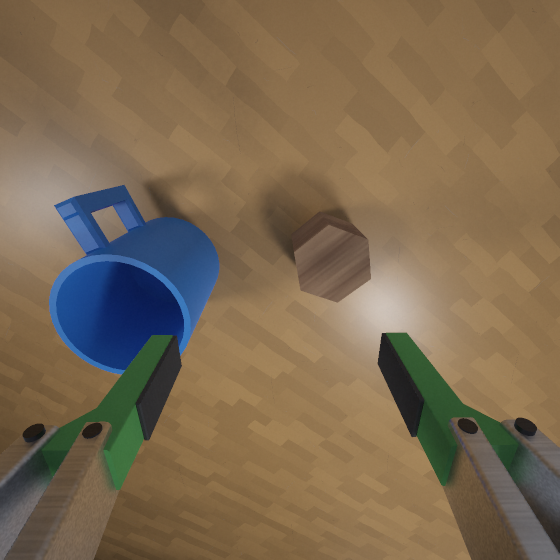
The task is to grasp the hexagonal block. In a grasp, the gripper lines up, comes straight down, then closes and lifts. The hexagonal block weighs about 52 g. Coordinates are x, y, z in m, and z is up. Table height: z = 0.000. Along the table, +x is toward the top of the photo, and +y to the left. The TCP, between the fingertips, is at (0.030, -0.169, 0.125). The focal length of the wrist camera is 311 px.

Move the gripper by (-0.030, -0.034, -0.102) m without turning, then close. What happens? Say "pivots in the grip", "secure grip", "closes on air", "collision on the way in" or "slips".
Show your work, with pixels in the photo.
Open fingertips: (269, 302) and (379, 301)
Their height above the table: 0.024 m
Way in: clear.
Between the pads: nothing. They close 0.002 m to the side of it.
Answer: closes on air
